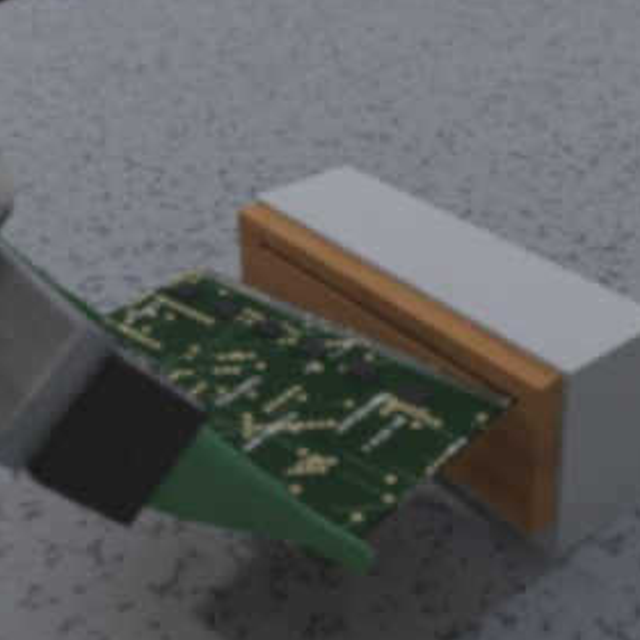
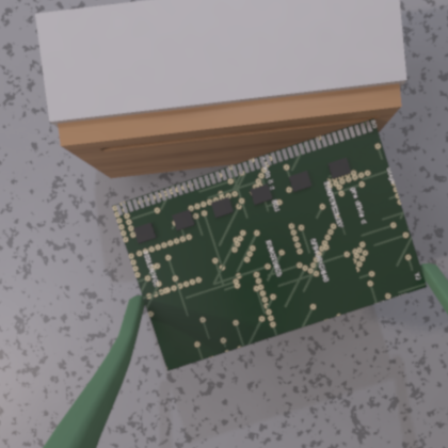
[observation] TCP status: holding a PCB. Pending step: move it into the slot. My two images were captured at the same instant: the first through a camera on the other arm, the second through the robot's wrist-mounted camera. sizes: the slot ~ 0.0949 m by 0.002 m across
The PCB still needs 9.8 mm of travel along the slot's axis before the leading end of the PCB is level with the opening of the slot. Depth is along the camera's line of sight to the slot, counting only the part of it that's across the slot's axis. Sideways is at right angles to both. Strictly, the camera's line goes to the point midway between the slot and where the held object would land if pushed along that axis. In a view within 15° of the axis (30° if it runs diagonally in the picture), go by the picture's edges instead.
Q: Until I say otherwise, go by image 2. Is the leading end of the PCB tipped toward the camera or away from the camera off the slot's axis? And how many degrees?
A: Away, 1.0°
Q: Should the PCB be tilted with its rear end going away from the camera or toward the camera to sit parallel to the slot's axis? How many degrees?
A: Away, 1.0°
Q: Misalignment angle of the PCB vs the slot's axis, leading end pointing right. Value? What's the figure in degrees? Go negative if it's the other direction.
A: -11.8
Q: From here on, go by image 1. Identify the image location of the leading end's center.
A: (339, 327)
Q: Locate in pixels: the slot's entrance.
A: (371, 313)
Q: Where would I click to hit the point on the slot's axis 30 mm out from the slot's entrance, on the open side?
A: (270, 358)
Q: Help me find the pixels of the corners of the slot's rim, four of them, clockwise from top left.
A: (263, 244), (510, 395), (509, 403), (264, 250)
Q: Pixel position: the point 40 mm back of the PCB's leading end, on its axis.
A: (219, 405)
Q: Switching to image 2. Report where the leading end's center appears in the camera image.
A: (242, 162)
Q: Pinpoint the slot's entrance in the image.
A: (238, 134)
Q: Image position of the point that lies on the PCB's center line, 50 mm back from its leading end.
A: (286, 300)
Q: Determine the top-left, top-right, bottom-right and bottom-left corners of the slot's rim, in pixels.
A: (106, 148), (371, 117), (369, 120), (109, 150)
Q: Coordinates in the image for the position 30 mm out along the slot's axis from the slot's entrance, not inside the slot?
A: (248, 221)
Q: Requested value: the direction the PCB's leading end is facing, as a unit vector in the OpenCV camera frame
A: [-0.31, -0.95, -0.02]
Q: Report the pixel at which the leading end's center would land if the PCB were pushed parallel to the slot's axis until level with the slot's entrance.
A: (238, 134)
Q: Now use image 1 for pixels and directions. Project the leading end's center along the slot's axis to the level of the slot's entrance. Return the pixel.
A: (371, 313)
